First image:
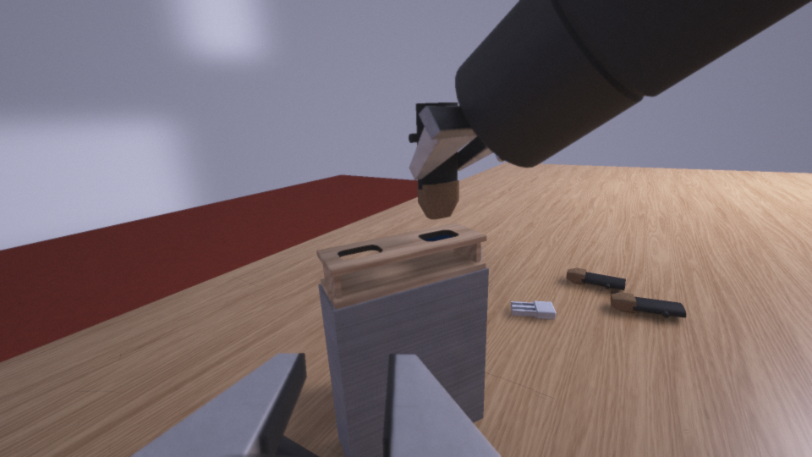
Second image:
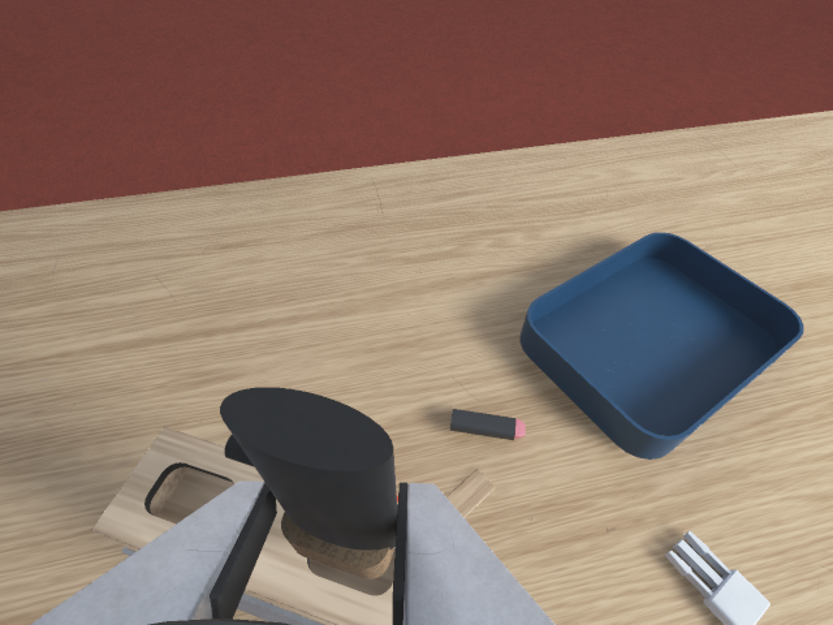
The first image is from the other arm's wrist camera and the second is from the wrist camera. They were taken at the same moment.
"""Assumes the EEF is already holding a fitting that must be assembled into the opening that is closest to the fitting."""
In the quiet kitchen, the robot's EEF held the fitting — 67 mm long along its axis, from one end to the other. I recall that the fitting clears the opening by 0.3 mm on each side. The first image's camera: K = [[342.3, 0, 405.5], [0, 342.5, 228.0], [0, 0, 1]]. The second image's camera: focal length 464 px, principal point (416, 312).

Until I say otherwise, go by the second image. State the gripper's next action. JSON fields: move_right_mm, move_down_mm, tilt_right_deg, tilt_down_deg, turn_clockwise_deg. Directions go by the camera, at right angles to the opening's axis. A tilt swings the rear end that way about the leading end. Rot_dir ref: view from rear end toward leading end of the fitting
{"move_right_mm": 0.0, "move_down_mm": -0.2, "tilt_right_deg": 0, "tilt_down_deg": 0, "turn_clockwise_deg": 0}

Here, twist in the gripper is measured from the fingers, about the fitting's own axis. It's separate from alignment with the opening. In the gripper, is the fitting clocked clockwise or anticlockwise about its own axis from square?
Clockwise
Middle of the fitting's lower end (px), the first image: (438, 216)
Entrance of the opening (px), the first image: (438, 235)
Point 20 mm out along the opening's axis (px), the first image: (438, 205)
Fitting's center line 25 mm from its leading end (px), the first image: (438, 176)
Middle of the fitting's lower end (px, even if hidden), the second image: (350, 543)
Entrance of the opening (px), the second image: (354, 553)
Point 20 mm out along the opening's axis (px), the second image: (347, 534)
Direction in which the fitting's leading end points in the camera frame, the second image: [-0.01, 0.64, 0.77]
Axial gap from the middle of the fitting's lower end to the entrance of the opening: 12.6 mm
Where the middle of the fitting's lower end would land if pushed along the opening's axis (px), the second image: (354, 554)
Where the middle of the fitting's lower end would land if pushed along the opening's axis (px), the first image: (438, 235)

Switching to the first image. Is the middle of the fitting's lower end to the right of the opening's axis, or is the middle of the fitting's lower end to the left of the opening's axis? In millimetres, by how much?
0.2 mm right

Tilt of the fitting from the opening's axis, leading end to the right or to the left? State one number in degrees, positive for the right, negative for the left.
0
